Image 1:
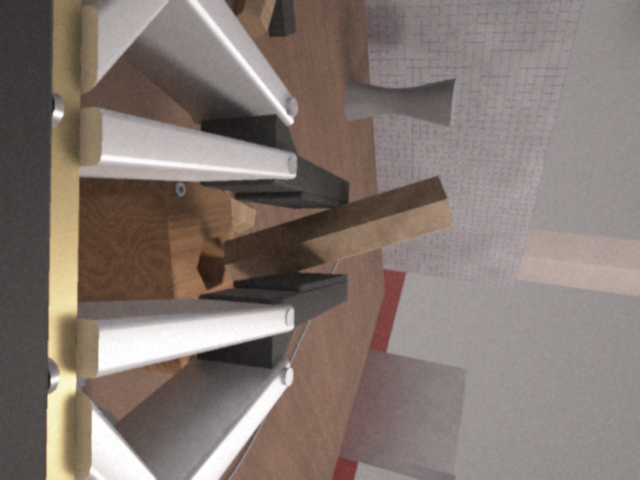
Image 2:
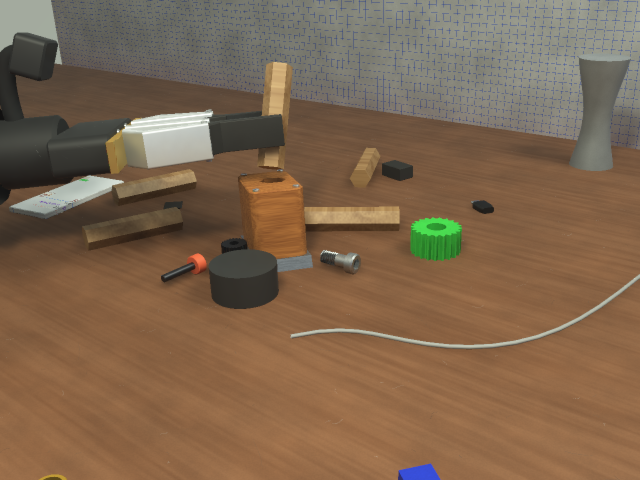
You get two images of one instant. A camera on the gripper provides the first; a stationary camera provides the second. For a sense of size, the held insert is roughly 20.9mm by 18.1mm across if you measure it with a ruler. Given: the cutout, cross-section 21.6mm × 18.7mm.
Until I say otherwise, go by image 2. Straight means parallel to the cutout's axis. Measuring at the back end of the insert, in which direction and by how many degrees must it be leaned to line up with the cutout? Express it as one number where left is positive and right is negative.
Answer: +10°

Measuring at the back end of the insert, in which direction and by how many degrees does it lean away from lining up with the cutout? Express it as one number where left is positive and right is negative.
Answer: -10°

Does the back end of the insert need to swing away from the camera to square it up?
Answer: No

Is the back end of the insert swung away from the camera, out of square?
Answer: Yes

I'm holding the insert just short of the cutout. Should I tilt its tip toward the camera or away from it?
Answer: Away from the camera.
